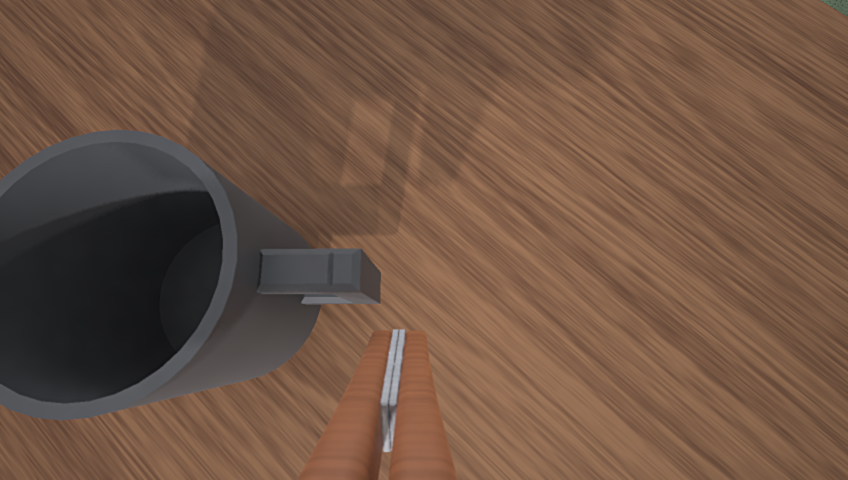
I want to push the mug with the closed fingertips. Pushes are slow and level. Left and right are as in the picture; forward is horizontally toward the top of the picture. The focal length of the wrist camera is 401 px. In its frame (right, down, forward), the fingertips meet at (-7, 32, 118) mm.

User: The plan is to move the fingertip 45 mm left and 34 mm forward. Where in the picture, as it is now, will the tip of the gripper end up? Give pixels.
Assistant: (261, 237)

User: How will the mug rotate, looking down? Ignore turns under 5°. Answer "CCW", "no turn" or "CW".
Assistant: CCW
